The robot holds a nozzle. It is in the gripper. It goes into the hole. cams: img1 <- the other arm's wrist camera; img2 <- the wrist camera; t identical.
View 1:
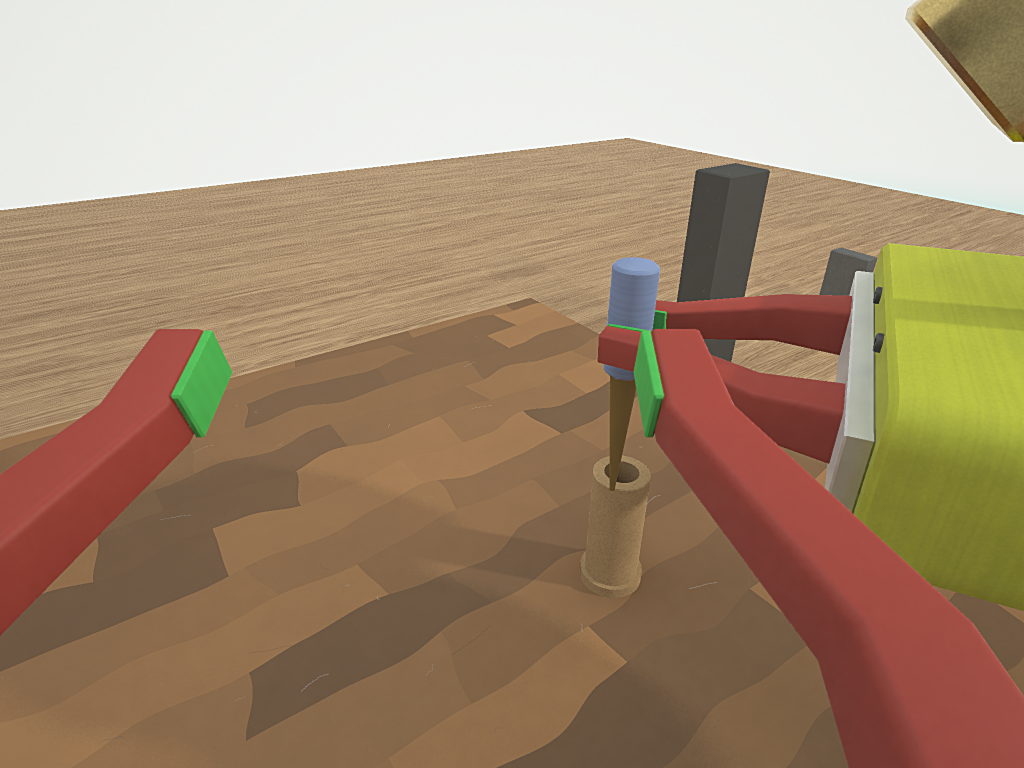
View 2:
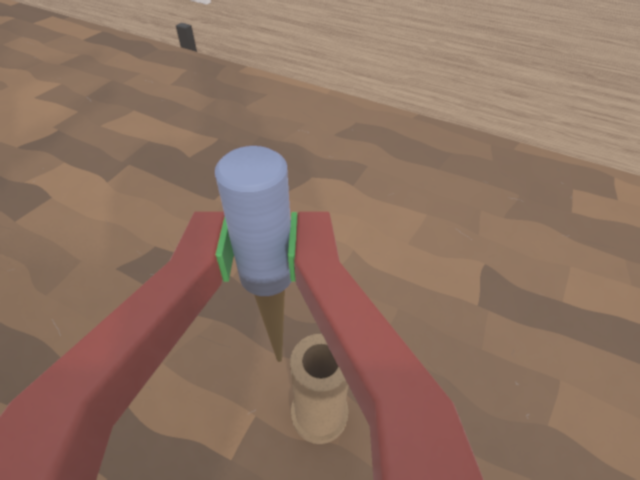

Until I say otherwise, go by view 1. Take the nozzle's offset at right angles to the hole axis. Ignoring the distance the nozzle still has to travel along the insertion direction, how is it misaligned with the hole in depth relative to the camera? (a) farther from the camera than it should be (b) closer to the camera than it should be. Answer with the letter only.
b

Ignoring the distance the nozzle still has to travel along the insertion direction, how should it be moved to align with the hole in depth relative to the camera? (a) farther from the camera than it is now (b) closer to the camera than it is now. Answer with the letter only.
a
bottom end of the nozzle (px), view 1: x=612, y=489
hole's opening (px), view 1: x=621, y=471
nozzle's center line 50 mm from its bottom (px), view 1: x=624, y=373
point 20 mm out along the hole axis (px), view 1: x=626, y=430
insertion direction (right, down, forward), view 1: [-0.01, 0.87, 0.50]
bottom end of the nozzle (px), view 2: x=279, y=359
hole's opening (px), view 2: x=320, y=360
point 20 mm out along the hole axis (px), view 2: x=321, y=334
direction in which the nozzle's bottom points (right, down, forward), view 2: [-0.01, 0.66, 0.75]
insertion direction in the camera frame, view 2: [-0.01, 0.66, 0.75]
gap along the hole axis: 2.6 mm
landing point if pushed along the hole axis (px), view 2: x=279, y=362
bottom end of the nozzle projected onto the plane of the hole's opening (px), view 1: x=611, y=494

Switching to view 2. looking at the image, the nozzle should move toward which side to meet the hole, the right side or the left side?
the right side

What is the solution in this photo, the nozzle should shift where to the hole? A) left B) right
B
